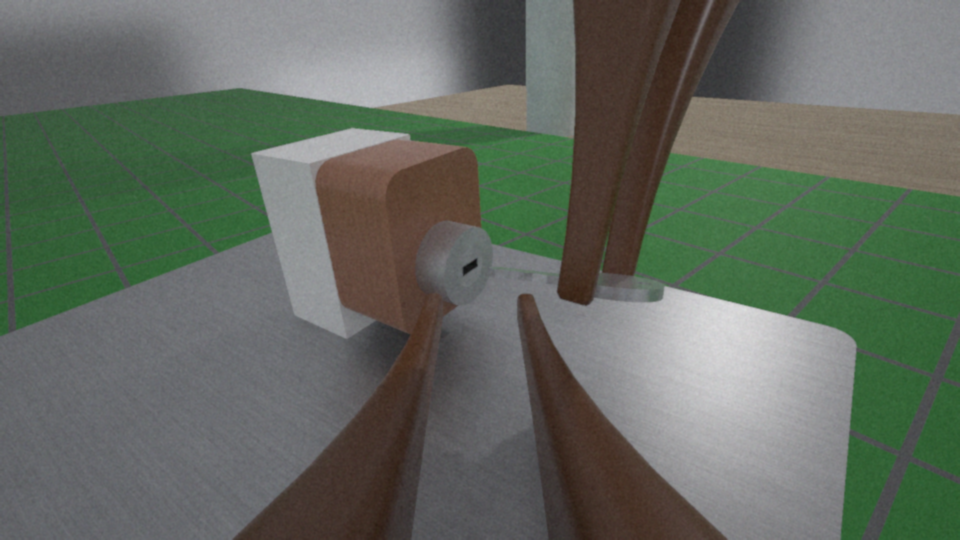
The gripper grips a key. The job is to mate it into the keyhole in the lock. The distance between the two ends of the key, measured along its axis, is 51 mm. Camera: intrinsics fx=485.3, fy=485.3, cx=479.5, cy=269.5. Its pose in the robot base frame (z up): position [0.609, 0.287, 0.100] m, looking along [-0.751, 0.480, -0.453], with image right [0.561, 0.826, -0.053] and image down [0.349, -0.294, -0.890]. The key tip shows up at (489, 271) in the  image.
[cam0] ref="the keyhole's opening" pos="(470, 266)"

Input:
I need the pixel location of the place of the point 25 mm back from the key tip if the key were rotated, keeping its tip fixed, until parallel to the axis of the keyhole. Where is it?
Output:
(561, 291)
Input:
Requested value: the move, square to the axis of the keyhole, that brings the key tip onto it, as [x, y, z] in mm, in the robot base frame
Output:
[0.0, 0.0, -0.3]
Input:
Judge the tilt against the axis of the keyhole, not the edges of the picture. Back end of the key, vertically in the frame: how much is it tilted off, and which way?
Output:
8°, up
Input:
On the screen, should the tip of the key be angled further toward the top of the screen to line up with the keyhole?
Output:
Yes
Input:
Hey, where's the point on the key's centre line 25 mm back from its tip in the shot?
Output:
(569, 280)
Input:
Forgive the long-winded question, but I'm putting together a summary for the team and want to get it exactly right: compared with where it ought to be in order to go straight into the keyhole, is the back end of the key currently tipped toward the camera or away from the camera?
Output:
Away
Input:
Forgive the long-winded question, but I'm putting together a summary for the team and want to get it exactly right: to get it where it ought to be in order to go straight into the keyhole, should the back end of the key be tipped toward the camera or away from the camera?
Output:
Toward
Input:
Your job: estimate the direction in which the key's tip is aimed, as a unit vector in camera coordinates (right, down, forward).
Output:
[-0.94, -0.11, 0.31]
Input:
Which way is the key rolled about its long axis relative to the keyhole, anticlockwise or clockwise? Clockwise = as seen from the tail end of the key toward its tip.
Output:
clockwise
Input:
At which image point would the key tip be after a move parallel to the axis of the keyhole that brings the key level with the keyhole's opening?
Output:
(470, 265)
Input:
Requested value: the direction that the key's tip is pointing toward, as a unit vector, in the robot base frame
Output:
[-0.80, -0.60, 0.01]
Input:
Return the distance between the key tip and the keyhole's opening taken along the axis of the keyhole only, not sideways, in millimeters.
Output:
7
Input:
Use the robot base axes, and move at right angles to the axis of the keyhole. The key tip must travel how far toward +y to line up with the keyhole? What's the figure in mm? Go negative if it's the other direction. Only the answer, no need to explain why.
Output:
0
